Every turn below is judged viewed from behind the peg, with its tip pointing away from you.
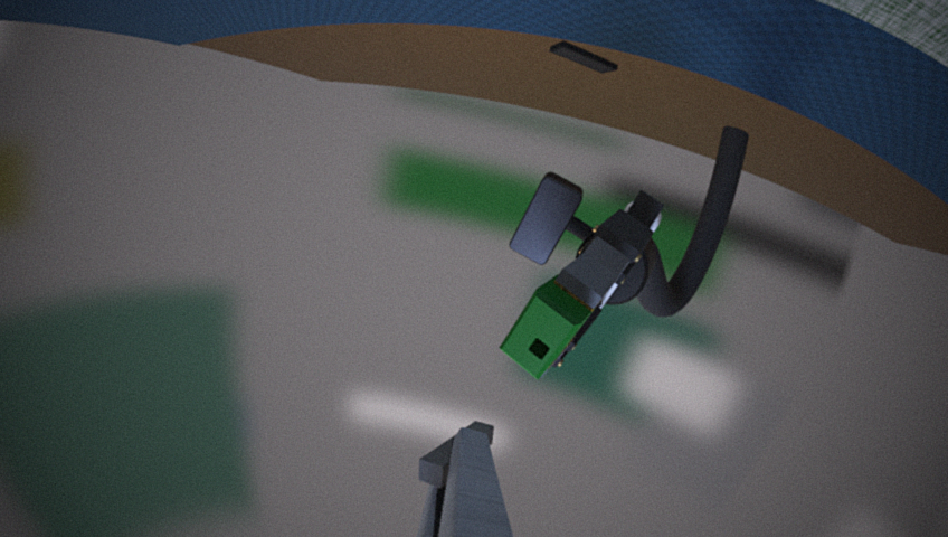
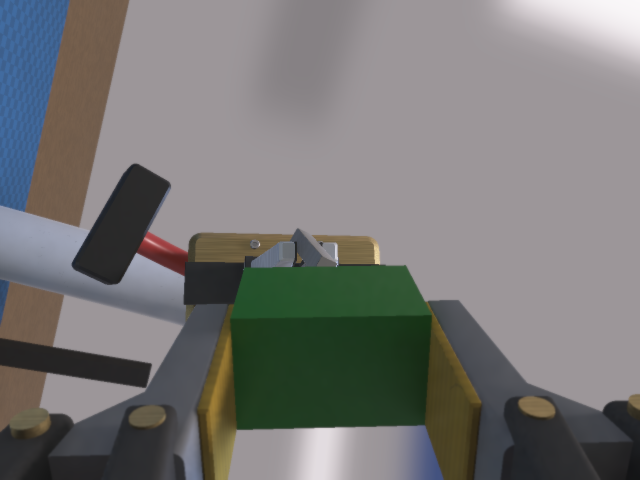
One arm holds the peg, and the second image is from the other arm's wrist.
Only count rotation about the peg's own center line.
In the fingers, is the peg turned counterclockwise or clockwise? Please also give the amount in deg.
counterclockwise, 27 degrees
